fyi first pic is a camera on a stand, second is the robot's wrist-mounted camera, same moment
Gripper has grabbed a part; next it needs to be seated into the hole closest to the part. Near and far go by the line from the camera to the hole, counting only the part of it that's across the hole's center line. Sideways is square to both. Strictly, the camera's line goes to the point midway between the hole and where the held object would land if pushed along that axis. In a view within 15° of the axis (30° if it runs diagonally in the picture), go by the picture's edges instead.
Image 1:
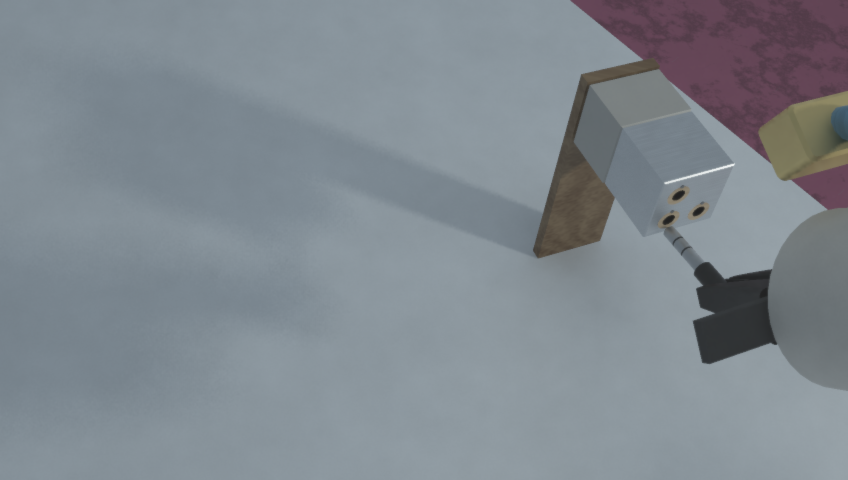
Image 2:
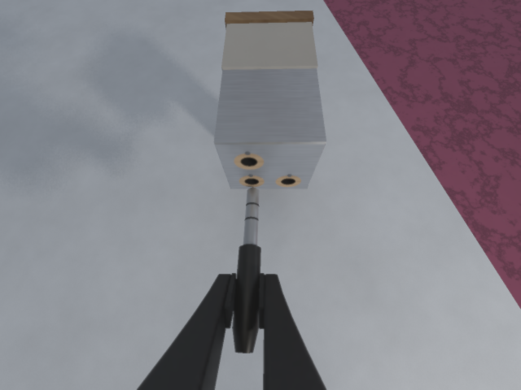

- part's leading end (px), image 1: (668, 230)
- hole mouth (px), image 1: (668, 219)
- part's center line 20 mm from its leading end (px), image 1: (690, 256)
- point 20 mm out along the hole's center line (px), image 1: (690, 249)
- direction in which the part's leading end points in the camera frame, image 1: [-0.40, -0.63, 0.67]
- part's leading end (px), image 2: (253, 189)
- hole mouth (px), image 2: (251, 181)
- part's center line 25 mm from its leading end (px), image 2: (250, 237)
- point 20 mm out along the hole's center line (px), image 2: (250, 221)
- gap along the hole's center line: 1.6 mm
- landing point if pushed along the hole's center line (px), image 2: (253, 186)
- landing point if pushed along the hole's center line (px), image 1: (666, 227)

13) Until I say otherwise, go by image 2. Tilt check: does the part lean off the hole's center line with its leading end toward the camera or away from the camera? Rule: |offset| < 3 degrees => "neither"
away

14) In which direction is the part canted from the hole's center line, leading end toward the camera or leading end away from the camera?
away

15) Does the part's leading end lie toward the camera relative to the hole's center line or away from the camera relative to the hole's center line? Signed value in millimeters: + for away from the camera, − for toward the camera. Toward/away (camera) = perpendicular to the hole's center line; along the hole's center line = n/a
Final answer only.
5.9

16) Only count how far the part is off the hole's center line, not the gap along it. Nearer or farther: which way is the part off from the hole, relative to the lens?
Farther

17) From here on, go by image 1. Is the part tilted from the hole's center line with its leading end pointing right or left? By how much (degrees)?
left, 4 degrees

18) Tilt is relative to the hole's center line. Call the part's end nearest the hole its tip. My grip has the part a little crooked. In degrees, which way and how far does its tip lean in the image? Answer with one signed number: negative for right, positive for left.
4°

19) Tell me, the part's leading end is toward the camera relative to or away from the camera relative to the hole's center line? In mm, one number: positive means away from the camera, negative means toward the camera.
5.1

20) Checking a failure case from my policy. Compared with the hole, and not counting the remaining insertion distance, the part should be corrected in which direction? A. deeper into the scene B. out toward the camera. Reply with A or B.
B
